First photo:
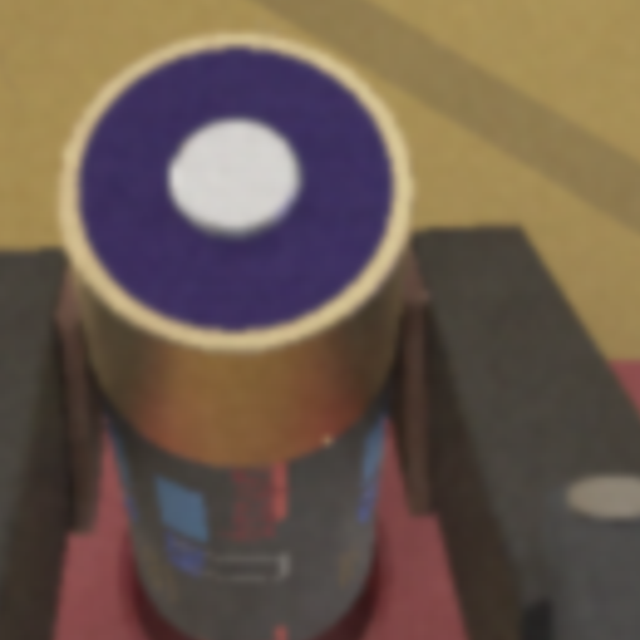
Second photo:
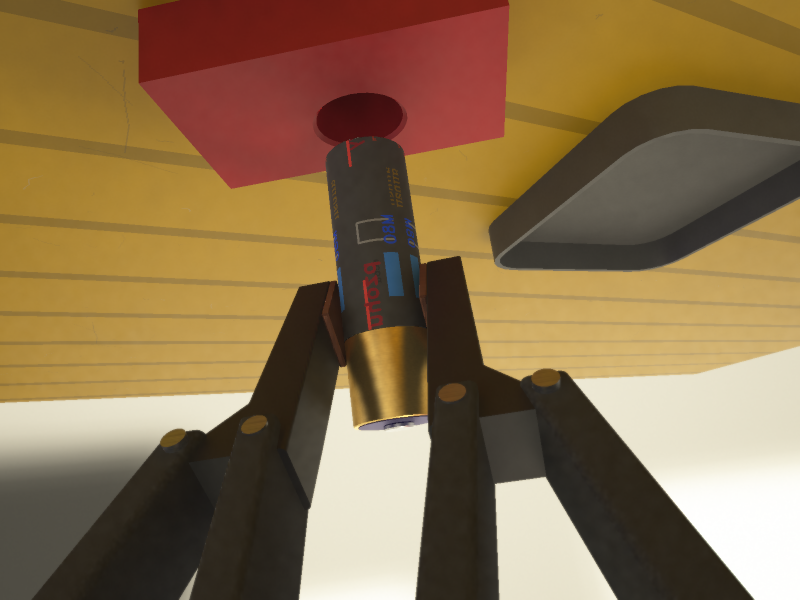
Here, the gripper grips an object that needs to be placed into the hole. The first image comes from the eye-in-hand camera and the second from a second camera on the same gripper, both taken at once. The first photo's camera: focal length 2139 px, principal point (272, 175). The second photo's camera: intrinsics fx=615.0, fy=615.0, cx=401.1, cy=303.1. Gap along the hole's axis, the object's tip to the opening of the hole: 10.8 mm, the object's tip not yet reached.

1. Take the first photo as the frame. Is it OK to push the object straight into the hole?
Yes. It's lined up and straight, so guide it straight in.
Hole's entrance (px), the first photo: (255, 570)
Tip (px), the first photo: (253, 536)
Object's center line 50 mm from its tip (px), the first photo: (242, 315)
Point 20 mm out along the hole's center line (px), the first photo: (251, 503)
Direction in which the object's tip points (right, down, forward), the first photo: [0.01, 0.45, 0.89]
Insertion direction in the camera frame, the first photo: [0.01, 0.45, 0.89]
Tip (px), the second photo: (364, 157)
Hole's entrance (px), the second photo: (360, 122)
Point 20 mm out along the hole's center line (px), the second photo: (368, 188)
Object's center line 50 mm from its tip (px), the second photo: (388, 340)
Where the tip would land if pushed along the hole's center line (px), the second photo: (360, 122)
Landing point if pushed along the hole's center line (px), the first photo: (255, 570)
